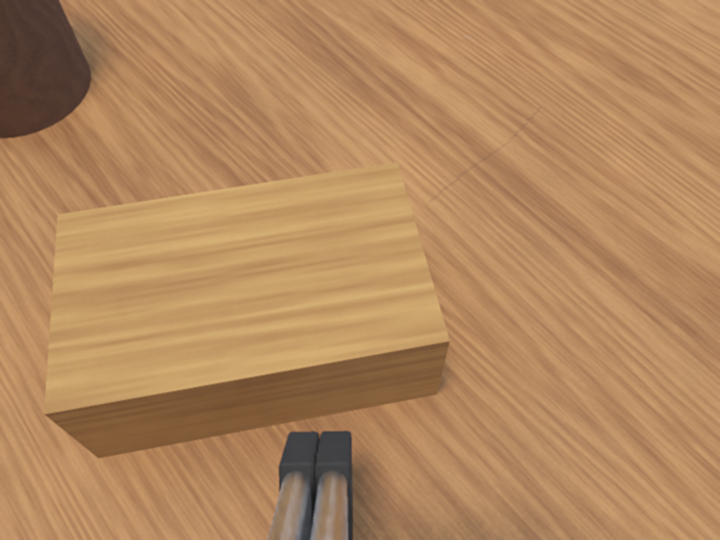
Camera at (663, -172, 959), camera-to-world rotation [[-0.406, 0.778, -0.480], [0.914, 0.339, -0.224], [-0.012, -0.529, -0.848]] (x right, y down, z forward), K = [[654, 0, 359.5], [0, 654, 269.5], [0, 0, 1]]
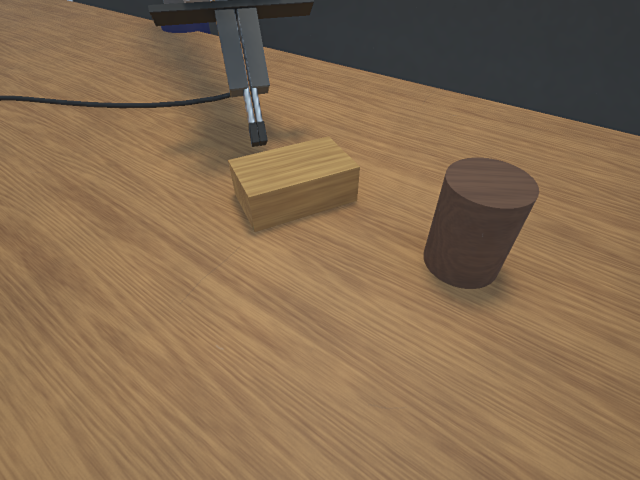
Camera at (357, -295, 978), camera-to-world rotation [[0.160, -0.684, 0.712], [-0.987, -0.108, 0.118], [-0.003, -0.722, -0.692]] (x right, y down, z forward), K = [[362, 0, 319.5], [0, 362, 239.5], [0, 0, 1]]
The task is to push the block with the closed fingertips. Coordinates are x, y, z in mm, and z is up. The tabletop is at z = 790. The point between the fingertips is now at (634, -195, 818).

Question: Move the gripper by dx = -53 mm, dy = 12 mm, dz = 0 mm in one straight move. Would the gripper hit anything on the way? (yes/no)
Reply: yes
